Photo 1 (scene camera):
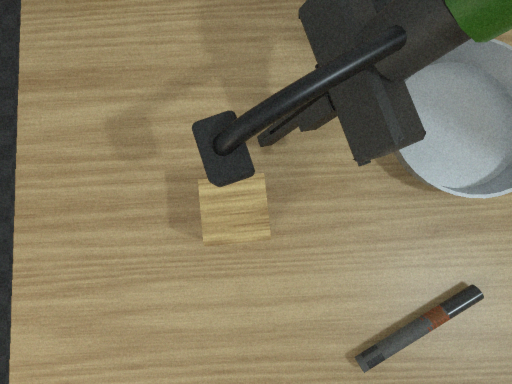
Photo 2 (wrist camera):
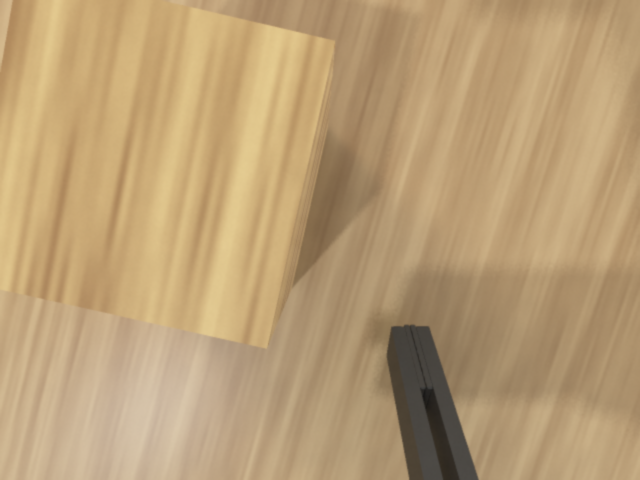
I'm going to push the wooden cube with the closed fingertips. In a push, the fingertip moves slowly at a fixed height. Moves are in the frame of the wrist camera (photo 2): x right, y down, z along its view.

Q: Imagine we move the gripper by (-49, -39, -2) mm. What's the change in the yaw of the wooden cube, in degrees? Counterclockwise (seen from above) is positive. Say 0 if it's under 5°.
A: 0

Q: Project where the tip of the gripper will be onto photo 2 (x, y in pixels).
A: (254, 218)

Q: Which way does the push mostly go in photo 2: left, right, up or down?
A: left

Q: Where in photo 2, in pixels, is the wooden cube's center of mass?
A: (200, 181)

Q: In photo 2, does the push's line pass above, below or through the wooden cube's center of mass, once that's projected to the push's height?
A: Through it

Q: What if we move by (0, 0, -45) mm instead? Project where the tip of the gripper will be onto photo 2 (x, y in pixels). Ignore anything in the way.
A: (462, 402)

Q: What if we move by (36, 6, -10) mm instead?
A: (535, 368)

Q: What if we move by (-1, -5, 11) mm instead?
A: (397, 316)

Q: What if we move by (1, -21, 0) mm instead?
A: (408, 272)

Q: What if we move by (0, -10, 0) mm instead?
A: (406, 307)
